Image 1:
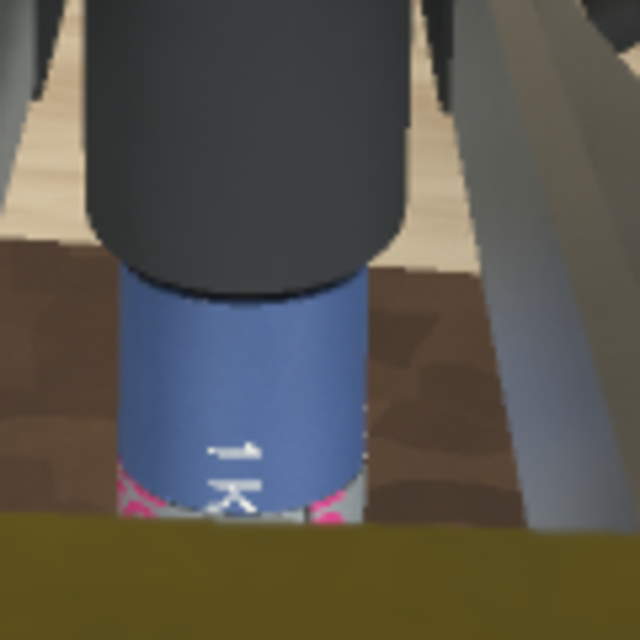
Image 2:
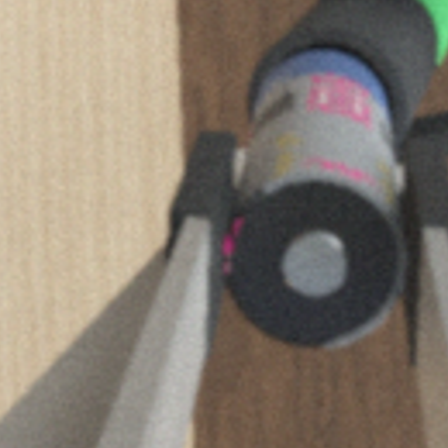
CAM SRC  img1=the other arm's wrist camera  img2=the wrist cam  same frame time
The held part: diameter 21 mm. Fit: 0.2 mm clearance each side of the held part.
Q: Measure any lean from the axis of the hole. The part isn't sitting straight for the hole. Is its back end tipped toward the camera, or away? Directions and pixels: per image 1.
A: Toward
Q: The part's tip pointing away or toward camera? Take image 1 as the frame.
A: away
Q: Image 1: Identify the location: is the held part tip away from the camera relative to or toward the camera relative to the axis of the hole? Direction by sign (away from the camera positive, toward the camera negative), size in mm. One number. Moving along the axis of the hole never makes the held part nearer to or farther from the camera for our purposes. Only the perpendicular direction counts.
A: 0
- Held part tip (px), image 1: (244, 248)
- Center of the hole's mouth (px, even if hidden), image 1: (245, 198)
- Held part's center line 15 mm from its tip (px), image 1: (242, 419)
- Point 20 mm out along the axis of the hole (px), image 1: (243, 402)
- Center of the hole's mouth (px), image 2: (326, 107)
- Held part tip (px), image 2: (321, 114)
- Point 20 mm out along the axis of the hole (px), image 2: (300, 142)
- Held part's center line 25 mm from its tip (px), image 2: (319, 155)
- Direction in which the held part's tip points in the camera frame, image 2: [0.00, -0.14, 0.99]
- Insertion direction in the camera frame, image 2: [0.18, -0.18, 0.97]
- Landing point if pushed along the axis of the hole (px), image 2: (326, 106)
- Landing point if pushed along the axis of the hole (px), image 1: (244, 199)
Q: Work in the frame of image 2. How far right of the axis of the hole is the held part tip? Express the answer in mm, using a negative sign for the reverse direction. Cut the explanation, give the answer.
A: 0
